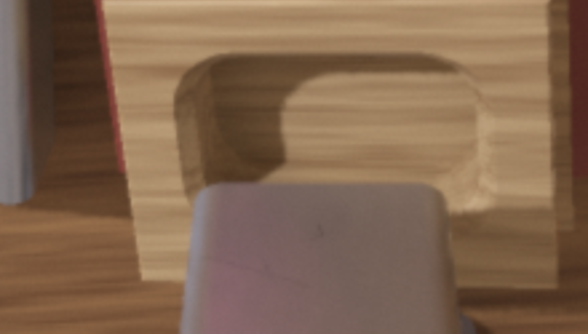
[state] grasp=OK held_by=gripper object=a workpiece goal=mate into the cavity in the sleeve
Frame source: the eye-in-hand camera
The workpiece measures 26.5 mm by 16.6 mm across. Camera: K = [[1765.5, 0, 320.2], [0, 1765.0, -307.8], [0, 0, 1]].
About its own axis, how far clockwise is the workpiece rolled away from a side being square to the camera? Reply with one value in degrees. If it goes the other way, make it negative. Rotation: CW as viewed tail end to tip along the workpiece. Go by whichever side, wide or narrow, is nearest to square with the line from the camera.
0
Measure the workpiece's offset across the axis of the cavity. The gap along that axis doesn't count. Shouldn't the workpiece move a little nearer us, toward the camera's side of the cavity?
No
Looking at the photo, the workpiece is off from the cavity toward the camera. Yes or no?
Yes
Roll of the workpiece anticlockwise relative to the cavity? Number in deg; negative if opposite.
-4
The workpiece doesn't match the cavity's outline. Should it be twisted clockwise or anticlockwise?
anticlockwise
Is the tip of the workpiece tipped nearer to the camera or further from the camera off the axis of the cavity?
further
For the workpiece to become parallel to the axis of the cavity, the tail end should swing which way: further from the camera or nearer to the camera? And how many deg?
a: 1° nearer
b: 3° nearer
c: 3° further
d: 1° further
c
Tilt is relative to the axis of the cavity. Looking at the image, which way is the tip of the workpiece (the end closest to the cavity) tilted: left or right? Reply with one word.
left
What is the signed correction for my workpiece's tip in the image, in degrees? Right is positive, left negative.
6°
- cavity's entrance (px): (334, 149)
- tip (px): (320, 248)
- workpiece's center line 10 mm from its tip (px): (320, 313)
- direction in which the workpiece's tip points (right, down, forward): [0.00, -0.36, 0.93]
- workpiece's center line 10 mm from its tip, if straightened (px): (309, 316)
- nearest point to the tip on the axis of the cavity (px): (317, 255)
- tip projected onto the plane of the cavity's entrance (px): (337, 143)
